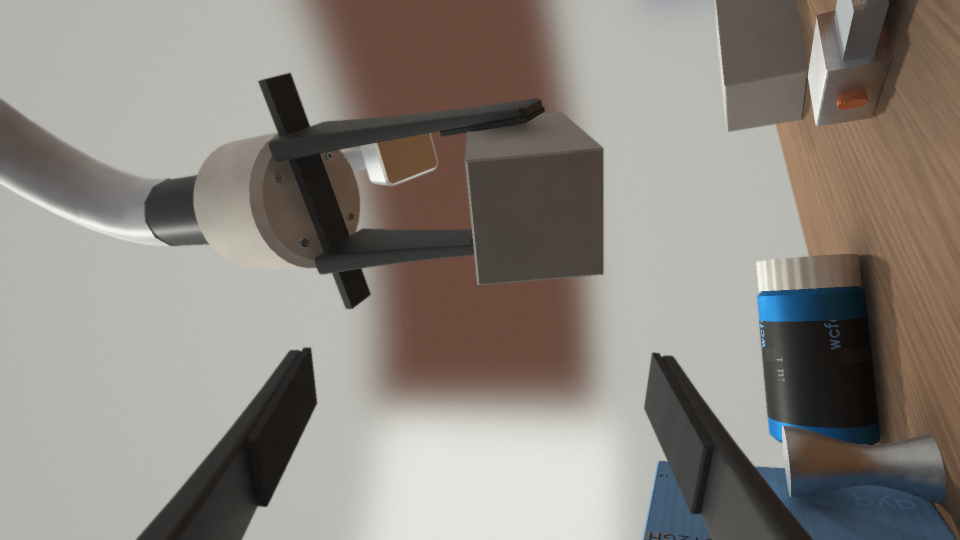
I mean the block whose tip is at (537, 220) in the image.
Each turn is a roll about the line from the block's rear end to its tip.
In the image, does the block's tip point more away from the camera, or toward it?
Toward
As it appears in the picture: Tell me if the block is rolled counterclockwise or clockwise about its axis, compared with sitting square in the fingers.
Clockwise
